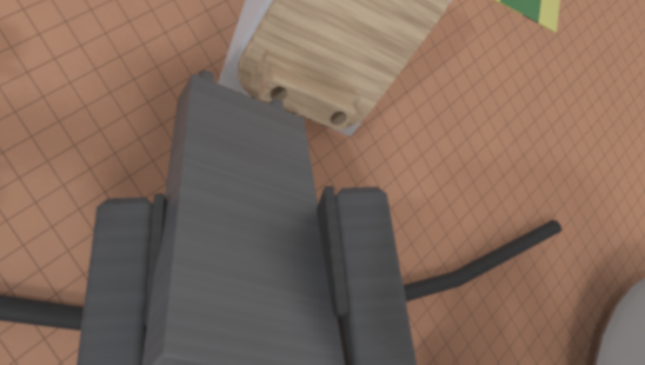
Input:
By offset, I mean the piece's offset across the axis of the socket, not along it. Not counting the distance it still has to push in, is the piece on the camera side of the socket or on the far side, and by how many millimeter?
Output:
On the camera side, 16.1 mm.
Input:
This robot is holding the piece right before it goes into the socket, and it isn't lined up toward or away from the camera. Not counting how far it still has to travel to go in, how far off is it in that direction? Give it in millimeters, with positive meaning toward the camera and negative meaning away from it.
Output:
+16.1 mm
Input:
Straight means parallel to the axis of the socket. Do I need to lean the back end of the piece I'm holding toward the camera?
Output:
Yes.
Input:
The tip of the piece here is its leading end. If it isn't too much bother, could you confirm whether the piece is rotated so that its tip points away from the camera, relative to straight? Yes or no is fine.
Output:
No
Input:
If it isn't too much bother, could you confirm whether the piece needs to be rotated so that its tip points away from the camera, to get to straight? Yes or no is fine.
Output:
Yes
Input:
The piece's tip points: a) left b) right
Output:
b
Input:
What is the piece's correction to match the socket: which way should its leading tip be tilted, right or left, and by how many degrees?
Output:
Left, 5 degrees
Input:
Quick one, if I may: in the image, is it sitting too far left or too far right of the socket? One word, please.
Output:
left
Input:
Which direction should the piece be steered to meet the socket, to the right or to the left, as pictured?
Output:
It should be steered to the right.
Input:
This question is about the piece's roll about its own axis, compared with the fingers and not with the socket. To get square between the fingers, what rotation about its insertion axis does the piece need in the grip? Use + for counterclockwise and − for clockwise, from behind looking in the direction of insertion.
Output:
29°
